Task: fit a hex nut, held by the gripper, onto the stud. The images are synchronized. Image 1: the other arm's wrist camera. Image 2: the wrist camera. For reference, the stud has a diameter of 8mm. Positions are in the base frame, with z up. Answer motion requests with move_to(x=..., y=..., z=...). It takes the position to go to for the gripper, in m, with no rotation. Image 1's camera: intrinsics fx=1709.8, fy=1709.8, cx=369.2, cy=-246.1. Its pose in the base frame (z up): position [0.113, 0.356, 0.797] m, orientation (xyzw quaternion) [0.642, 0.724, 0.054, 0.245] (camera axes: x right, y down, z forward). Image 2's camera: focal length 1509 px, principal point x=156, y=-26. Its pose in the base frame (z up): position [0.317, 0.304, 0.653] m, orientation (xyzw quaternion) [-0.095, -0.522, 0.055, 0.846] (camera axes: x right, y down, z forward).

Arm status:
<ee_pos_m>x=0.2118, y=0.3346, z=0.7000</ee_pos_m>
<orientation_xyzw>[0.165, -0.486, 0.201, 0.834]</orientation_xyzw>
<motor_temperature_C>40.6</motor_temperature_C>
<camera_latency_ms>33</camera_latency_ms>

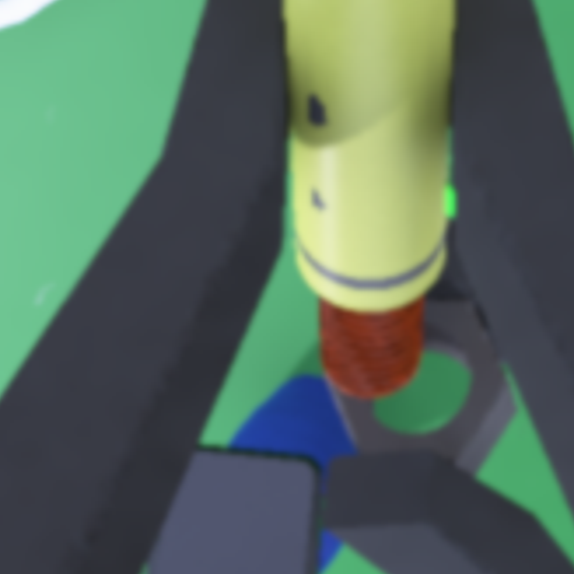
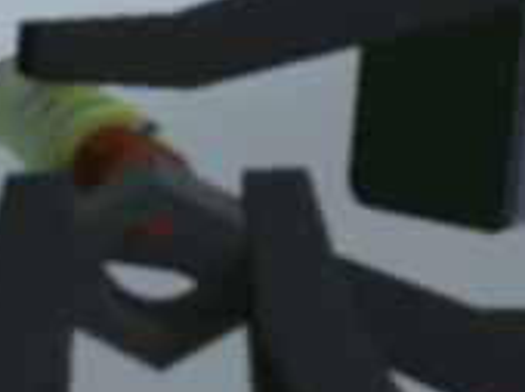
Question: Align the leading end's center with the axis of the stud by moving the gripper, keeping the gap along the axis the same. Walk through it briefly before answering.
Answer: Now at x=0.2118, y=0.3346, z=0.7000
Move by x=0.0002, y=-0.0033, z=0.0009
x: 0.2118 + 0.0002 = 0.2120
y: 0.3346 - 0.0033 = 0.3313
z: 0.7000 + 0.0009 = 0.7009
Answer: move_to(x=0.2120, y=0.3313, z=0.7009)
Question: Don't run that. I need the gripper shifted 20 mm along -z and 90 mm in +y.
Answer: move_to(x=0.2118, y=0.4246, z=0.6800)
